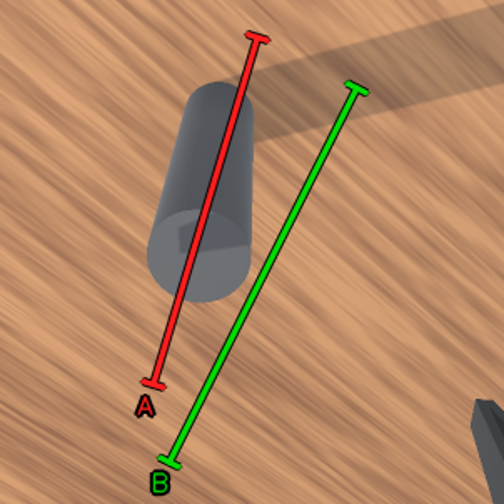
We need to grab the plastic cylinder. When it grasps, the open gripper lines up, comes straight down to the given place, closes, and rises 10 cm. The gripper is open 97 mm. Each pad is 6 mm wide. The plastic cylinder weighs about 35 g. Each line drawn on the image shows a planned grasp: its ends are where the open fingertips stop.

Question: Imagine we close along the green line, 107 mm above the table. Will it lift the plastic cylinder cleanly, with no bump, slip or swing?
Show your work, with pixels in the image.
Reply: Open fingertips: (169, 462) and (356, 88)
Way in: clear.
Between the pads: nothing. They close 10 mm short of it.
Answer: No
